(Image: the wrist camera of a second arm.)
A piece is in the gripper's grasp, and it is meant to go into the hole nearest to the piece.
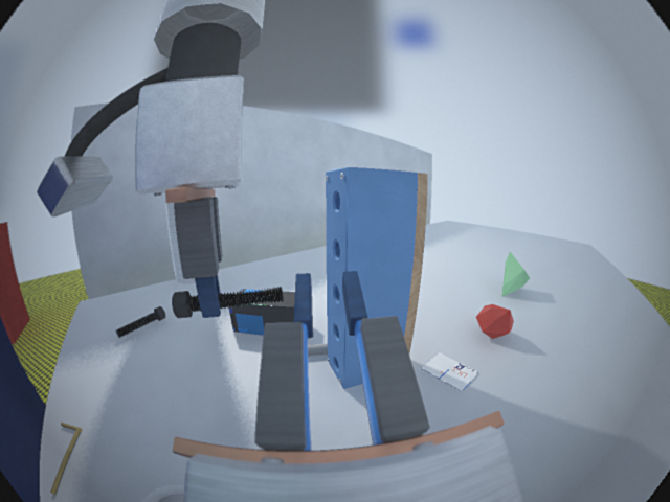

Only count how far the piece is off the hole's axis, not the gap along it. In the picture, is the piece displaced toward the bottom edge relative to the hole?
No

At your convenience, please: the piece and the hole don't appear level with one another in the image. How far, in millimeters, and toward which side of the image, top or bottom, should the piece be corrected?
Toward the bottom, 5.3 mm
